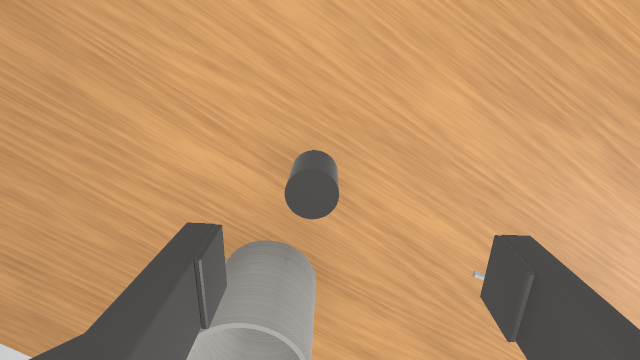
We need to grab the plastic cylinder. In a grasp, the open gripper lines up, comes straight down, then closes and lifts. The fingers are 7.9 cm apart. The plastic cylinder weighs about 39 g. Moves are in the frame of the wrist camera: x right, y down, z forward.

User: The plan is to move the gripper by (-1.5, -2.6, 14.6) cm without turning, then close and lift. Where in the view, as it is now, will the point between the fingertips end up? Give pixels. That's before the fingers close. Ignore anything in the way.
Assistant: (313, 178)

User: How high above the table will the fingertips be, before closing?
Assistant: 1.6 cm

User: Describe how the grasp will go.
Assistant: It's held firmly, and lifts cleanly.

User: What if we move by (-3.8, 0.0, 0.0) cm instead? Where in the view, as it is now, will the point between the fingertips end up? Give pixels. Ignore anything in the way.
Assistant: (227, 261)

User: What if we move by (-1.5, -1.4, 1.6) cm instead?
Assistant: (306, 209)

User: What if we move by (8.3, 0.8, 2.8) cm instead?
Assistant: (563, 264)

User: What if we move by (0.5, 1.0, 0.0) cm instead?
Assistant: (372, 294)

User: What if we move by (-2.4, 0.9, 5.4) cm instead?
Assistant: (290, 253)

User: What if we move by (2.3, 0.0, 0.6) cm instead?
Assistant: (424, 256)

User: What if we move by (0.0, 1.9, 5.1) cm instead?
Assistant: (343, 276)

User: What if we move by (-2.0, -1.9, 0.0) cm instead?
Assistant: (289, 197)
